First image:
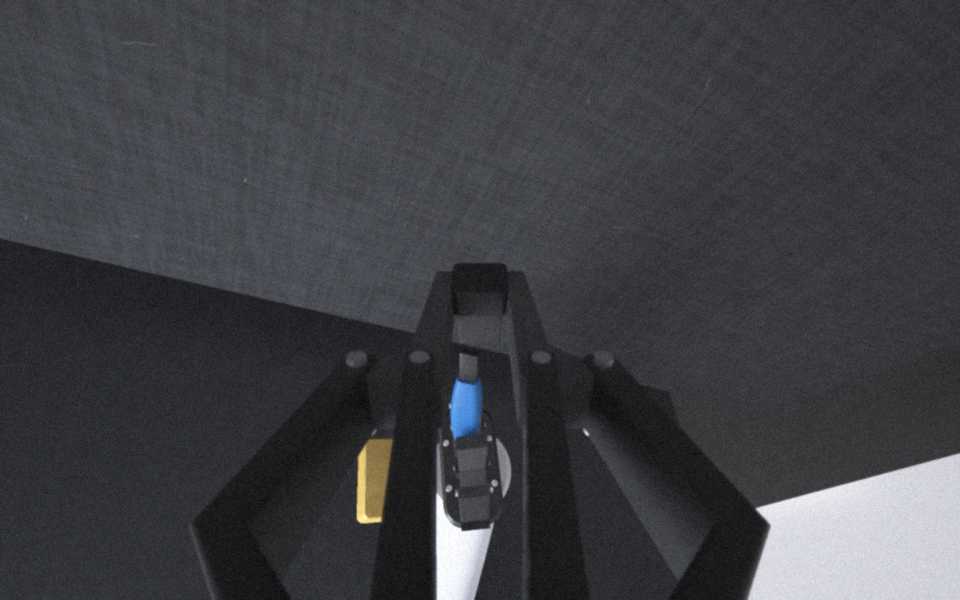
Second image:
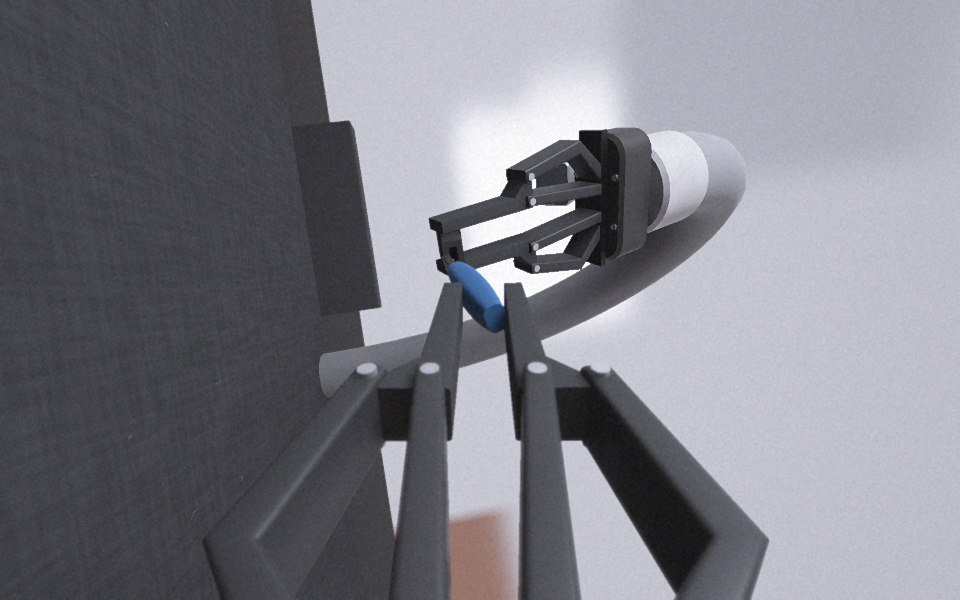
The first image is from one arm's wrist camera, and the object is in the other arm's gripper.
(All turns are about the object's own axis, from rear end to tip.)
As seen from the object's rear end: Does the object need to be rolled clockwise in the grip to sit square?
yes
